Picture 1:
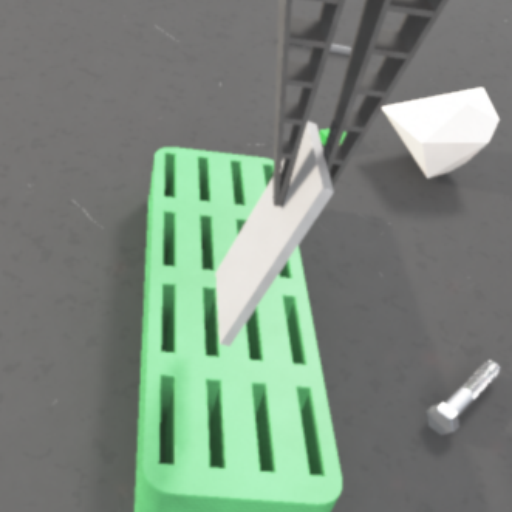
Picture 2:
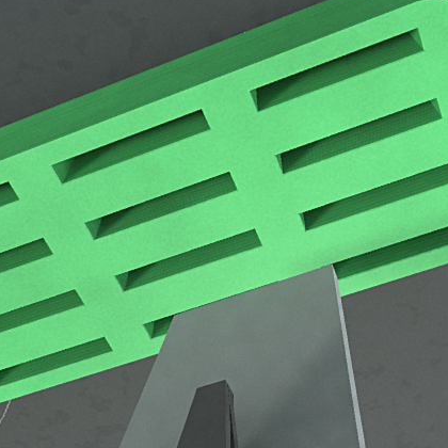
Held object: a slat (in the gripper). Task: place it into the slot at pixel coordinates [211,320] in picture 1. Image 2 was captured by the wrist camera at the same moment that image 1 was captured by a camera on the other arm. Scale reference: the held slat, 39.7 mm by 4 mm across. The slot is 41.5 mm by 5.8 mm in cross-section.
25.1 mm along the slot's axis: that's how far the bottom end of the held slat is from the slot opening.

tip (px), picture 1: (222, 308)
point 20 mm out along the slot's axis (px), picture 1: (218, 285)
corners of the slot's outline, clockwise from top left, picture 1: (203, 287), (215, 288), (219, 356), (205, 355)
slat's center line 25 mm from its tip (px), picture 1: (250, 263)
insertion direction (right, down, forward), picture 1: [-0.14, 0.73, 0.67]
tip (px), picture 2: (254, 297)
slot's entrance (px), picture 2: (187, 261)
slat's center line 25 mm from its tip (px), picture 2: (247, 345)
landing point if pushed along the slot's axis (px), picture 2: (252, 240)
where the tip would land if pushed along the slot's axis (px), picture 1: (211, 352)
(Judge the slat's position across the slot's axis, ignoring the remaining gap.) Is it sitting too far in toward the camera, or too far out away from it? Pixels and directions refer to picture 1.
Too far in toward the camera
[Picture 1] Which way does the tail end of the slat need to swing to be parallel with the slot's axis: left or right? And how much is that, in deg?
left, 15°
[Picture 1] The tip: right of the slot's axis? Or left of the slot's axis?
right
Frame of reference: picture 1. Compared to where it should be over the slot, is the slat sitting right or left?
right
